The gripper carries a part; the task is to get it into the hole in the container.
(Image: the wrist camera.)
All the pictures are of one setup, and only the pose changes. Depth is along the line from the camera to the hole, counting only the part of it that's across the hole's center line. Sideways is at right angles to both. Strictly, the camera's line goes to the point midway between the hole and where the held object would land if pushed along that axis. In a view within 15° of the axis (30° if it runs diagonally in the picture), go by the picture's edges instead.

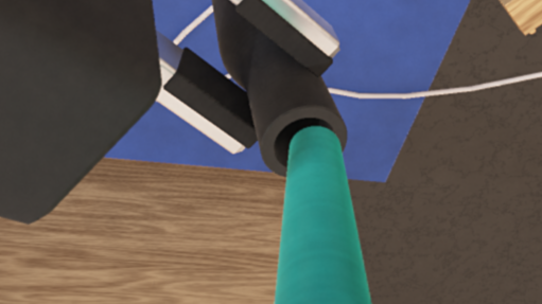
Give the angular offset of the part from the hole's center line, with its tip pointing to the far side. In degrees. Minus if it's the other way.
10
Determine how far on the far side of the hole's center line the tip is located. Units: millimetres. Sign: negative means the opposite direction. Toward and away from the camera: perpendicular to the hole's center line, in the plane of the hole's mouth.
-12.5

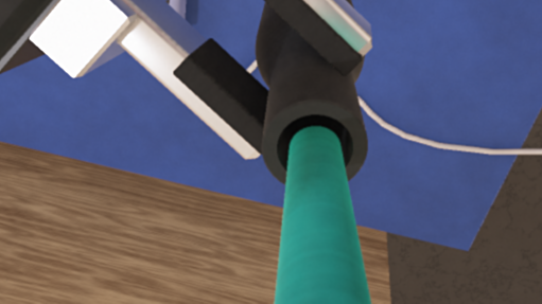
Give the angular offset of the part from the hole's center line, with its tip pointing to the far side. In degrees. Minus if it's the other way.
0
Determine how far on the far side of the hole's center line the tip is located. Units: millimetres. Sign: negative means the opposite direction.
0.0

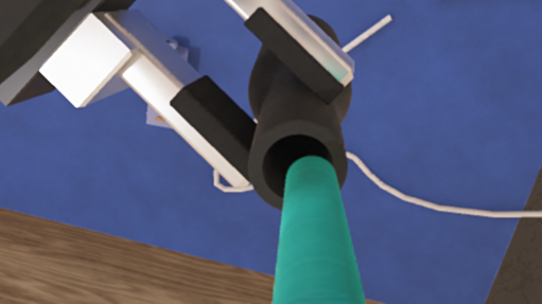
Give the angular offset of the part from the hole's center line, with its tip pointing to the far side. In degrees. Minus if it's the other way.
0
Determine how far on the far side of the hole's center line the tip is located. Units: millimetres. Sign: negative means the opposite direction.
-0.2

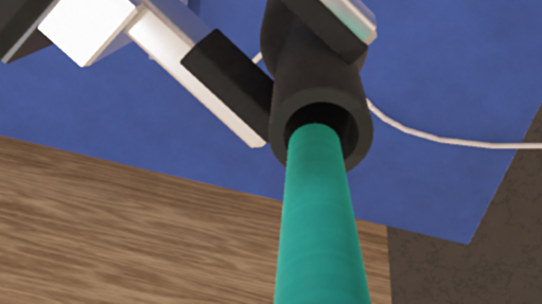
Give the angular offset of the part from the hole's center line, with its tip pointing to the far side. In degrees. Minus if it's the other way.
0
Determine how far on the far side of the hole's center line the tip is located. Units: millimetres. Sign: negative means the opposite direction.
1.0

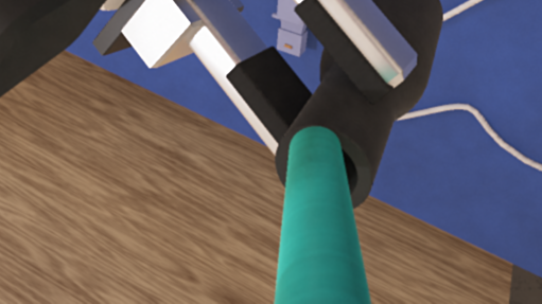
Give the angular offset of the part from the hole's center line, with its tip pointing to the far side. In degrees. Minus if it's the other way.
9
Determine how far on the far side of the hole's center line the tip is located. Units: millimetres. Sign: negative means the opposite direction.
-6.3

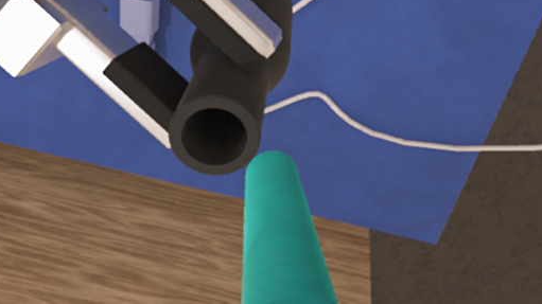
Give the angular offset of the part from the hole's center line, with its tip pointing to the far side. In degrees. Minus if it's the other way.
8
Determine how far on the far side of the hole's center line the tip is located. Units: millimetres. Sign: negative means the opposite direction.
-4.9

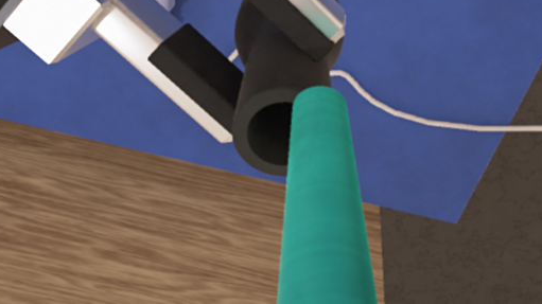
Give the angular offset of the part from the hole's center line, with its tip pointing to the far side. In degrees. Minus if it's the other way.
-10
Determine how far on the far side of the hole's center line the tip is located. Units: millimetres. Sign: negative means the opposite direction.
-9.0

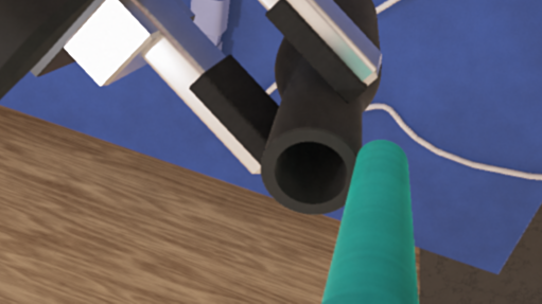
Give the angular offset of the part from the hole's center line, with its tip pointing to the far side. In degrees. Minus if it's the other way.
4
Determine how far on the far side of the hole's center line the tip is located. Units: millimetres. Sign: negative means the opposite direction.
-5.1
